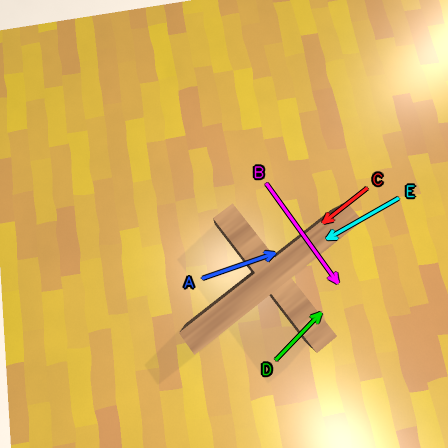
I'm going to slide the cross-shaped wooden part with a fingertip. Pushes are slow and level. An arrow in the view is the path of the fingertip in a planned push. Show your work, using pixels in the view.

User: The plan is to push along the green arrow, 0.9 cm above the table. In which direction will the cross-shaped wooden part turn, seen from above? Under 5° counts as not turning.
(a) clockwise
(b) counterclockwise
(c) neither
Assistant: Center of mass: [269, 274]
Path: [276, 359] to [320, 313]
Looking along the push, its line passes 3.9 cm right of the center of mass.
Pushing on the right turns it counterclockwise.
Answer: b
